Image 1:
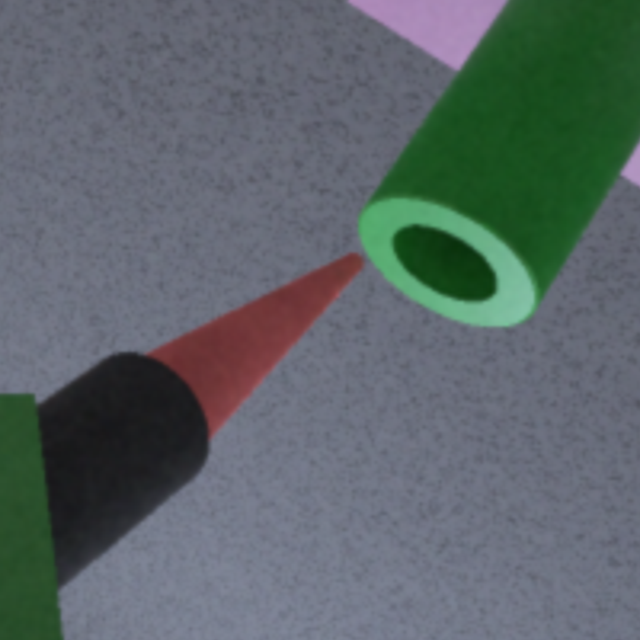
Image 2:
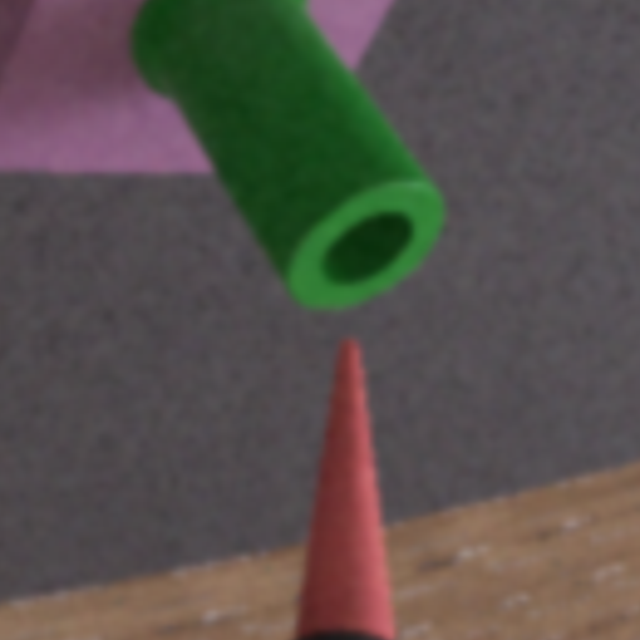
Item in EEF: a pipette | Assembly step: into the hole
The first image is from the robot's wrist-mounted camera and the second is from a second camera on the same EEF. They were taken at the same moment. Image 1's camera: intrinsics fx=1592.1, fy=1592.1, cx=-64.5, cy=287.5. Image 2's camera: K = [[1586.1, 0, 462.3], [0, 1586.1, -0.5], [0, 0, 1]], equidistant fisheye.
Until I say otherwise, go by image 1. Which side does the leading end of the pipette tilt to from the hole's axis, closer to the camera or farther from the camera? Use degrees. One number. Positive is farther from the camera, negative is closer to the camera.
+27
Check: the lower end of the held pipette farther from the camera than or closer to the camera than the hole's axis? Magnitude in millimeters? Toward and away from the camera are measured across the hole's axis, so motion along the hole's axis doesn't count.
3.7 mm closer
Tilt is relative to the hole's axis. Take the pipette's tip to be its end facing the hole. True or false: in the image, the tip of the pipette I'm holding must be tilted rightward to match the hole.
False
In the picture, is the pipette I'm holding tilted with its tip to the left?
No
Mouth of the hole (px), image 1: (444, 264)
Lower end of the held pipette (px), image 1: (354, 261)
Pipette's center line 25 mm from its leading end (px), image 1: (240, 348)
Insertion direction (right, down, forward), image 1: [0.59, -0.73, 0.34]
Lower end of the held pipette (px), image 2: (348, 345)
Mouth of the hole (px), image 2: (367, 249)
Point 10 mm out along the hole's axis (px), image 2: (407, 308)
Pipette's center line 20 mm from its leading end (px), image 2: (345, 485)
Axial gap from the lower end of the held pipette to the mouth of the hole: 7.9 mm
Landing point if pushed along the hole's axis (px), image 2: (318, 298)
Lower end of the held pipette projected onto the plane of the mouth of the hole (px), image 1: (389, 211)
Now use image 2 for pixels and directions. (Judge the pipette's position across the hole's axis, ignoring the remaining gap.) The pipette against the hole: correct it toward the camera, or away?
toward the camera
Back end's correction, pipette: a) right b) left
a
